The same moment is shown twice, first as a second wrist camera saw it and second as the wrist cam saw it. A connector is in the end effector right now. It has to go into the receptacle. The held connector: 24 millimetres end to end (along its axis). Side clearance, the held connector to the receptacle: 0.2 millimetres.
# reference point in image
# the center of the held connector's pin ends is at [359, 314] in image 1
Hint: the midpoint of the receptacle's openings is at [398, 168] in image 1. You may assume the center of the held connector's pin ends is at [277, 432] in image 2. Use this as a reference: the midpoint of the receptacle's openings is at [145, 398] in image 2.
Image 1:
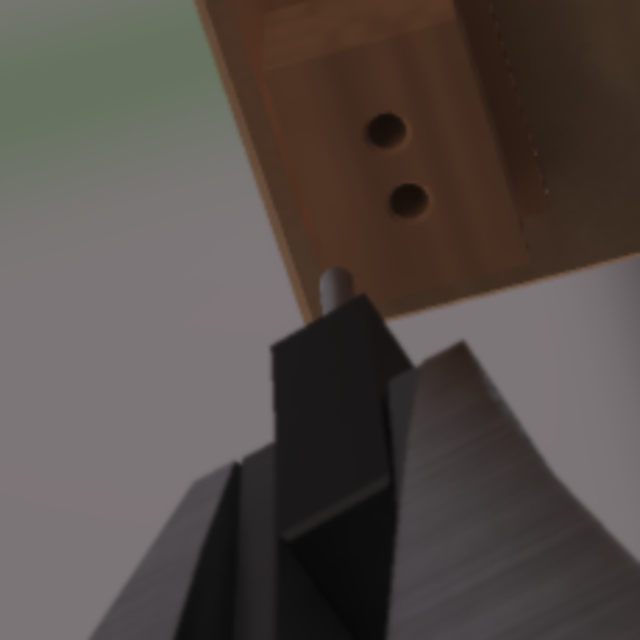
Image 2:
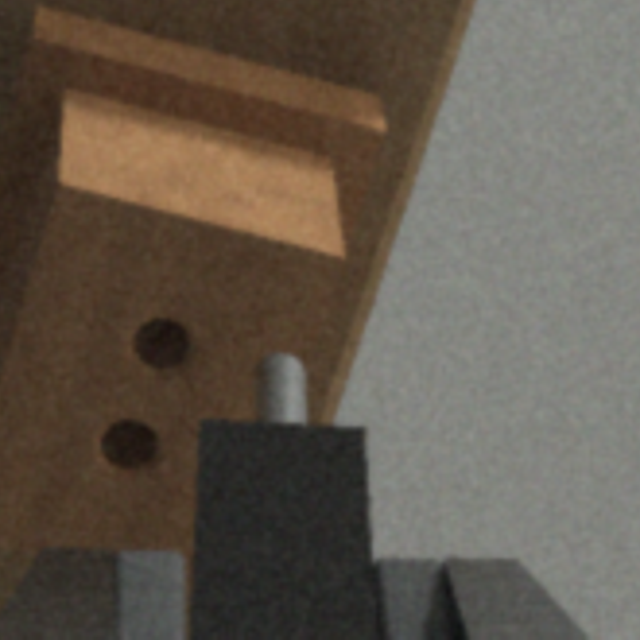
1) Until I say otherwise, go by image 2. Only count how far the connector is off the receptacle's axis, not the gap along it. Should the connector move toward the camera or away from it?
away
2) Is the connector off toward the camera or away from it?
toward
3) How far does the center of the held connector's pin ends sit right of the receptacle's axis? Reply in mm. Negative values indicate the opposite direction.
5.4
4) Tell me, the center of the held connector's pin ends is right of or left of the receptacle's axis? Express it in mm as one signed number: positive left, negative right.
-5.4
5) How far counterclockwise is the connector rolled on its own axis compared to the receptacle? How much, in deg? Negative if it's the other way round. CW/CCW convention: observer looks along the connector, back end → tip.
15
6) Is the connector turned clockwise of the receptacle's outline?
No.
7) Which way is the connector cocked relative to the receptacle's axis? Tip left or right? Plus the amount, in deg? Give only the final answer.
right, 3°
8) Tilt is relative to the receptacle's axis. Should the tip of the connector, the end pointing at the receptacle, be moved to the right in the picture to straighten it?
No
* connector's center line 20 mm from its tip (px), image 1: [389, 541]
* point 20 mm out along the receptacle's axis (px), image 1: [418, 359]
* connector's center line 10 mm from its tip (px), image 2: [277, 590]
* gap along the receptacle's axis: 7.4 mm
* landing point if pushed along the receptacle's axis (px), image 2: [269, 331]
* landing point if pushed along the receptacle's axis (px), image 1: [355, 247]
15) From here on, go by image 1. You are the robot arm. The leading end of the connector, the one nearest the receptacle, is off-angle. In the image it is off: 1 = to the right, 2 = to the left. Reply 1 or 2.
2
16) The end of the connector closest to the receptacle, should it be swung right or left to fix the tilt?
It should be swung right.
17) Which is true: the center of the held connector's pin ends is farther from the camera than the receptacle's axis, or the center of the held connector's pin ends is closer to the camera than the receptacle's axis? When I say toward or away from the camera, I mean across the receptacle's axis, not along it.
farther
